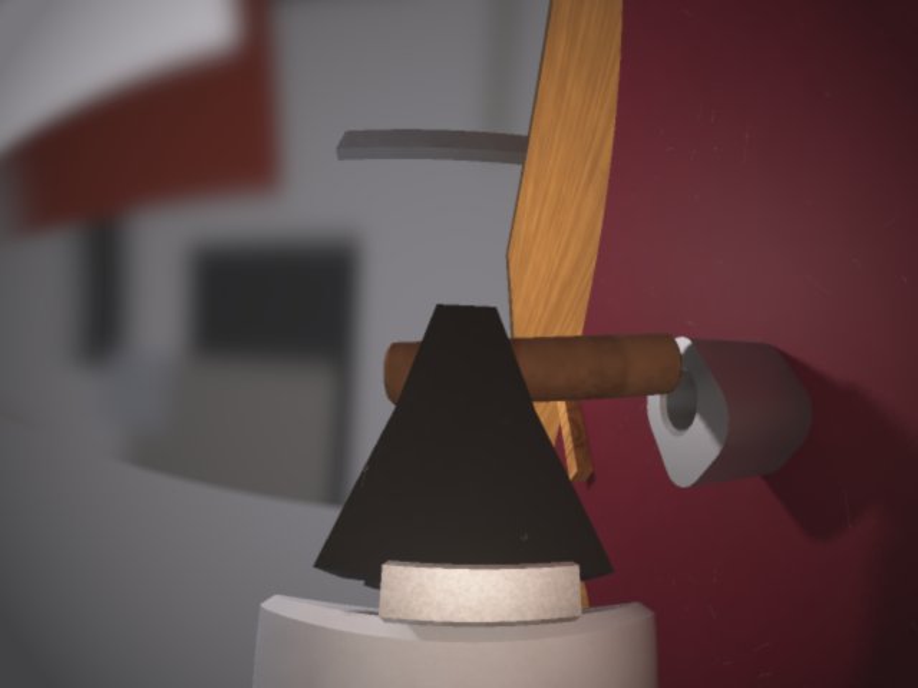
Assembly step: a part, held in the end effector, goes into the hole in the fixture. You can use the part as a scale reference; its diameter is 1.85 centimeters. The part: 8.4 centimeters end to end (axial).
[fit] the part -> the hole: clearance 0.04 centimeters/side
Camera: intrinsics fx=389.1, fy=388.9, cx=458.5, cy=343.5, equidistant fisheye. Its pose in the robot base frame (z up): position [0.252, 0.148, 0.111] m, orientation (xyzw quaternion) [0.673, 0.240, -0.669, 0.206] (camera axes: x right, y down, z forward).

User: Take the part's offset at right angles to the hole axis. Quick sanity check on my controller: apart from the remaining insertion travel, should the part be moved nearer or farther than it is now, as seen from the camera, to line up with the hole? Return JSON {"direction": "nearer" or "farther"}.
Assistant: {"direction": "farther"}

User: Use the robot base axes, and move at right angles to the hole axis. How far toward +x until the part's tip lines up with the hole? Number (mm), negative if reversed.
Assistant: 4.2

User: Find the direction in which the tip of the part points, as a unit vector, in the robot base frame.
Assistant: [0.04, 0.13, -0.99]

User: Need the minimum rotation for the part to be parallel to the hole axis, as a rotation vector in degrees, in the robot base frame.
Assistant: [-7, 2, 0]

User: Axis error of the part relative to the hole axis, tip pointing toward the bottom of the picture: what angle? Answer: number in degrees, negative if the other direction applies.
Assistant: -4.0

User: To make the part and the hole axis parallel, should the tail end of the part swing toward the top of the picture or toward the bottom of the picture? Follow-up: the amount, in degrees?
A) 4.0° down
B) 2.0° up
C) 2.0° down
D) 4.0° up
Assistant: D

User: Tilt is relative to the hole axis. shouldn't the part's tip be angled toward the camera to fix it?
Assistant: no

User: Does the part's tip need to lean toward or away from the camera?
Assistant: It needs to lean away from the camera.

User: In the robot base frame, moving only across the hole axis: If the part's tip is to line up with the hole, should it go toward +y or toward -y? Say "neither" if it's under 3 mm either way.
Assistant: -y
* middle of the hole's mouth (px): [677, 401]
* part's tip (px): [670, 363]
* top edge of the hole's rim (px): [678, 370]
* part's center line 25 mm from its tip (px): [593, 367]
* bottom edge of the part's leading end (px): [671, 389]
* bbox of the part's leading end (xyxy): [660, 336, 682, 389]
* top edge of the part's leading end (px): [668, 337]
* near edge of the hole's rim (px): [694, 402]
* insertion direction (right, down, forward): [1.00, 0.04, 0.02]

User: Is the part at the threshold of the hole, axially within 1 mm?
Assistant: no
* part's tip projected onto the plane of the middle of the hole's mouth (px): [686, 363]
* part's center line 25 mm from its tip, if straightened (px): [596, 360]
